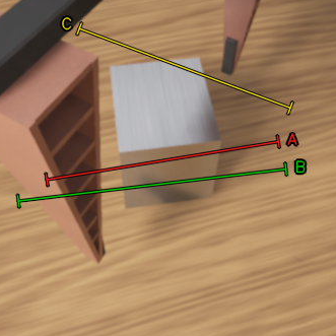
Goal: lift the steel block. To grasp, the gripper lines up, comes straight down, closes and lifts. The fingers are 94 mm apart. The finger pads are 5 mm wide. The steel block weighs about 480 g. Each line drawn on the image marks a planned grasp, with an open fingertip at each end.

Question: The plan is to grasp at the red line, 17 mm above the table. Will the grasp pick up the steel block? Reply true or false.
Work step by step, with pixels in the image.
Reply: Open fingertips: (46, 179) and (278, 141)
Way in: clear.
The fingers overlap it by 24 mm from their tips.
Width at the pads: 35 mm
Once gripped, the pads press on it head-on.
Weight: about 480 g
Center of mass: (161, 133), 11 mm horizontally from the middle of where it's gripped
The pads can hold that.
Answer: true
